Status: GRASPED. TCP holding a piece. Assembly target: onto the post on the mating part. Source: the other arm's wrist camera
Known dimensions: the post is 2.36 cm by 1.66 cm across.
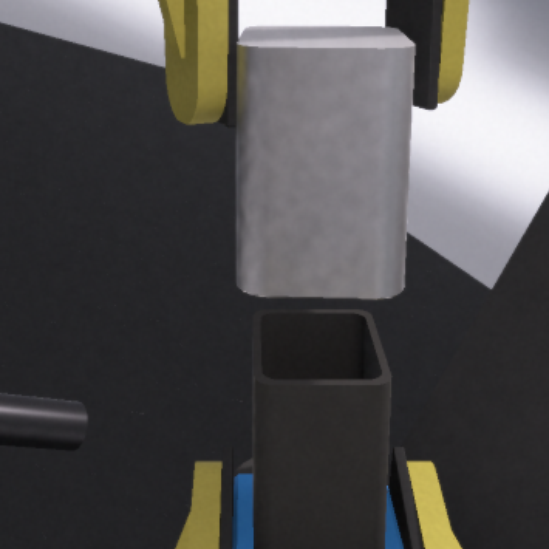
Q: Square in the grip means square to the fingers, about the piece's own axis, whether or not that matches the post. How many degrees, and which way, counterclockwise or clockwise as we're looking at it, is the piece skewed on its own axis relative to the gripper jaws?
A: 27 degrees clockwise
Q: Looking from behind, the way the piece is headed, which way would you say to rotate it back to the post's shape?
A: Counterclockwise.
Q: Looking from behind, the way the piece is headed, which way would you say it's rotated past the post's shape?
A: Clockwise.
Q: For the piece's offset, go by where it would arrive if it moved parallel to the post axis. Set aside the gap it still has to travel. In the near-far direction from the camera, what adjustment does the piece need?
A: Move it nearer the camera.
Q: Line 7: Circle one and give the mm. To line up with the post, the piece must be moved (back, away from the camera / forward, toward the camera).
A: Forward, toward the camera, 4.0 mm
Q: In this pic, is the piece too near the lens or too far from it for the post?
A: Too far
